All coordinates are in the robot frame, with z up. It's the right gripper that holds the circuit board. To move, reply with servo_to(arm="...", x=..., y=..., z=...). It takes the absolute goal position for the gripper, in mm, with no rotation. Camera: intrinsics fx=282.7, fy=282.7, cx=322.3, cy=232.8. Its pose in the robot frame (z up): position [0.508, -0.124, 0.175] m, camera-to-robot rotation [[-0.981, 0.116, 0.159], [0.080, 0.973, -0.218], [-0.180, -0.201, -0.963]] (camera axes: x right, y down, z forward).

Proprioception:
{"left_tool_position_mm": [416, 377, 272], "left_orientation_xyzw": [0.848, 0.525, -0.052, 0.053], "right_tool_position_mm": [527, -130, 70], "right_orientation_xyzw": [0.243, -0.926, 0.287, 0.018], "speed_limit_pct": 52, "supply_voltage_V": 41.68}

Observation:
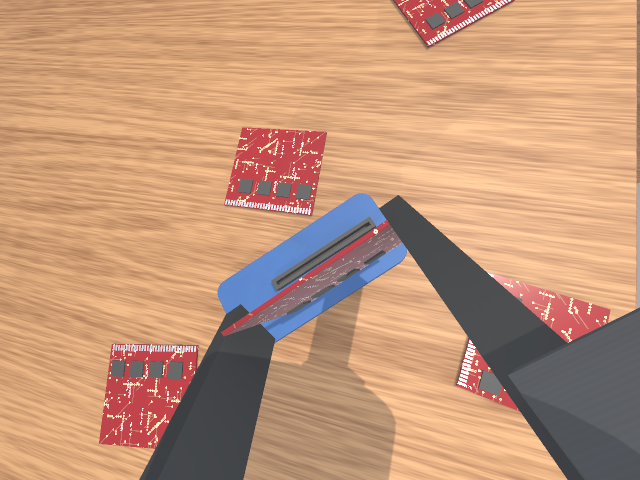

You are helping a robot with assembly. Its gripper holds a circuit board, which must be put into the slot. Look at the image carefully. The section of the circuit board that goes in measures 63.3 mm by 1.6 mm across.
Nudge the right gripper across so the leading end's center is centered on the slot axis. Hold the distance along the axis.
servo_to(arm="right", x=541, y=-146, z=70)

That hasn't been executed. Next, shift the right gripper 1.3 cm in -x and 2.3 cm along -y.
servo_to(arm="right", x=514, y=-153, z=70)
